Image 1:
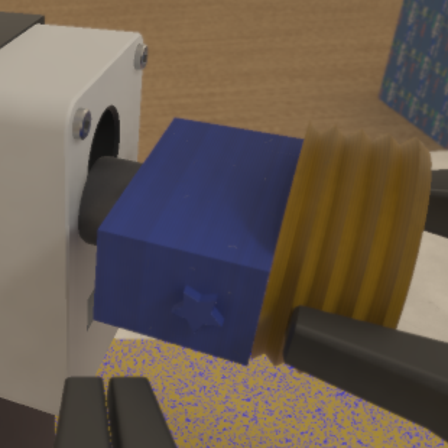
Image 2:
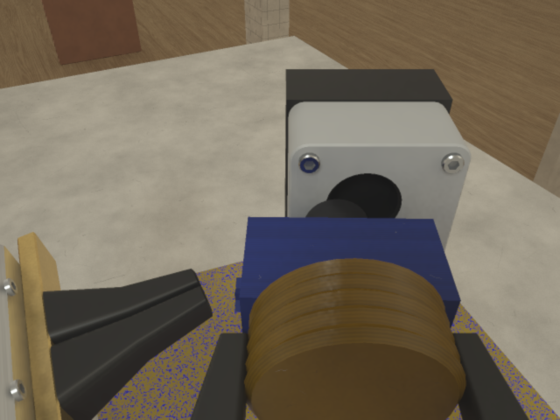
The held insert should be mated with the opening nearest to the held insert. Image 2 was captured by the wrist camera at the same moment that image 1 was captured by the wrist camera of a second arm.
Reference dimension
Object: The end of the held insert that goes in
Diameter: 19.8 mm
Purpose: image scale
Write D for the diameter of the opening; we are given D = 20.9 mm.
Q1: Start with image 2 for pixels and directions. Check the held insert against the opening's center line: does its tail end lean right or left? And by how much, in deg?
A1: left, 1°
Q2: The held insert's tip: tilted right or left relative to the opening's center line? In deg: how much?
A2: right, 1°
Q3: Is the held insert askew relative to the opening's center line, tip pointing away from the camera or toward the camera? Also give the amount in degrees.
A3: toward, 1°
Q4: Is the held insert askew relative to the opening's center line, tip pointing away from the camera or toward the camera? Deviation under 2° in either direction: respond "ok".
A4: ok
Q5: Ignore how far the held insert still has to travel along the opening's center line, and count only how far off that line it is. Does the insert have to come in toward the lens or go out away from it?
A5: in
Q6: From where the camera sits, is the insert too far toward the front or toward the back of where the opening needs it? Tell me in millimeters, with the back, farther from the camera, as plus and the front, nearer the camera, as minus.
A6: +4.7 mm
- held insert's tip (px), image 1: (93, 199)
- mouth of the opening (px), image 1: (104, 156)
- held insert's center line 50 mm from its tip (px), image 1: (338, 254)
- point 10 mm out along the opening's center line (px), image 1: (148, 163)
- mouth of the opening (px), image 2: (363, 204)
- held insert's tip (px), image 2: (335, 222)
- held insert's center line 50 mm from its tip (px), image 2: (349, 365)
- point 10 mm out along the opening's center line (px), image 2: (368, 226)
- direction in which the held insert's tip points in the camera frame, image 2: [0.02, -0.65, 0.76]
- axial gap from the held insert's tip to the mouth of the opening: 0.5 mm
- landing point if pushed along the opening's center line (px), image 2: (335, 221)
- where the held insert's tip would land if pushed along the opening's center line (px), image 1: (91, 198)
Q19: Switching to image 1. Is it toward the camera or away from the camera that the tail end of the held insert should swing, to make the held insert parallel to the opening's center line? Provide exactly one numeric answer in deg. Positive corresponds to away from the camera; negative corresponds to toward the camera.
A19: 0
